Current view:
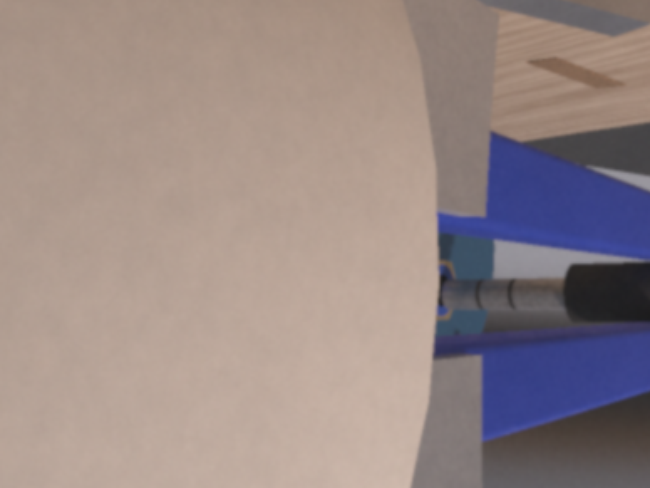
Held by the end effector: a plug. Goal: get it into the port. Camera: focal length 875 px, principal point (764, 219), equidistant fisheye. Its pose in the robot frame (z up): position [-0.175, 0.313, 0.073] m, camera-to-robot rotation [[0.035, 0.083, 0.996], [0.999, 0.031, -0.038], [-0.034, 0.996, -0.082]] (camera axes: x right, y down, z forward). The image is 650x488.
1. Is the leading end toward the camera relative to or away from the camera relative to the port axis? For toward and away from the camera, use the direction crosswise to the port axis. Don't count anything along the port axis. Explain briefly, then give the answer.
Leading end at (445, 294), port at (441, 290)
Gap along the axis ≈ 0.3 mm
Pushed straight in, it lands at (444, 294)
Its miss has a component of 2.8 px away from the camera
Scale that way ≈ 2.35 px/mm
Offset = 2.8 / 2.35 = 1.2 mm
Answer: away

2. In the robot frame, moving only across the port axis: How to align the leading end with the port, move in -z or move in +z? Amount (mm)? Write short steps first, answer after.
Move down in the image ≈ -0.8 mm, along [-0.02, 0.00, 1.00]
Move away from the camera ≈ -1.2 mm, along [0.99, 0.13, 0.02]
z: -0.8 × 1.0 + -1.2 × 0.02 = -0.8 mm
Answer: -z, 0.8 mm

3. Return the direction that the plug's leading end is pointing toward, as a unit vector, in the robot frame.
[0.13, -0.99, 0.06]

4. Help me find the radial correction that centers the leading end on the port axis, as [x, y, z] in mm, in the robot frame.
[-1.1, -0.1, -0.9]

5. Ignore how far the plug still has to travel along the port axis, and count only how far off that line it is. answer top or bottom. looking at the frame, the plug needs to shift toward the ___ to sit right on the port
top

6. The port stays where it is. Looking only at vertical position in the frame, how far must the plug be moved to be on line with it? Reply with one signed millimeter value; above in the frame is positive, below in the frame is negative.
+0.8 mm
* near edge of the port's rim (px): (433, 289)
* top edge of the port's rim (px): (442, 274)
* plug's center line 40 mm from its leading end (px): (621, 292)
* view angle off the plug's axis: 60°
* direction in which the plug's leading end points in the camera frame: [-0.99, 0.04, 0.16]
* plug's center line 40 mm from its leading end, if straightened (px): (621, 304)
